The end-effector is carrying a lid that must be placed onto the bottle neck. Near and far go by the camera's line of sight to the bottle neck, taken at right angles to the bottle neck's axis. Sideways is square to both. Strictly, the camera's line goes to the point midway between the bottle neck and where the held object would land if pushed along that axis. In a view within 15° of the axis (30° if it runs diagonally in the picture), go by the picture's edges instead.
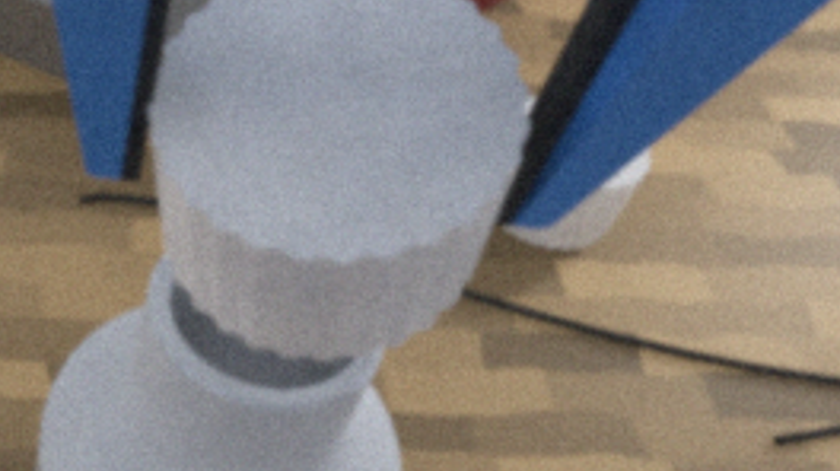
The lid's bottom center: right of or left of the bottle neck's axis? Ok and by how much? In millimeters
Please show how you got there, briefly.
Bottom at (317, 218), bottle neck at (267, 307)
Gap along the axis ≈ 16.9 mm
Pushed straight on, it lands at (283, 310)
Its miss has a component of 16.6 px right
Scale that way ≈ 8.05 px/mm
Offset = 16.6 / 8.05 = 2.1 mm
Final answer: right, 2.1 mm
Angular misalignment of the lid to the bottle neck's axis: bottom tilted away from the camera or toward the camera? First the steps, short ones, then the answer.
If it were straight, the lid would be seen about 46° from end-on
It's seen about 30° from end-on
Its top leans 46 - 30 = 16° toward the camera, so its bottom points away from the camera
Final answer: away
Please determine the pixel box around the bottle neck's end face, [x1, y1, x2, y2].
[152, 223, 381, 403]
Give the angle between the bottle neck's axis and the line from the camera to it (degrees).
41°
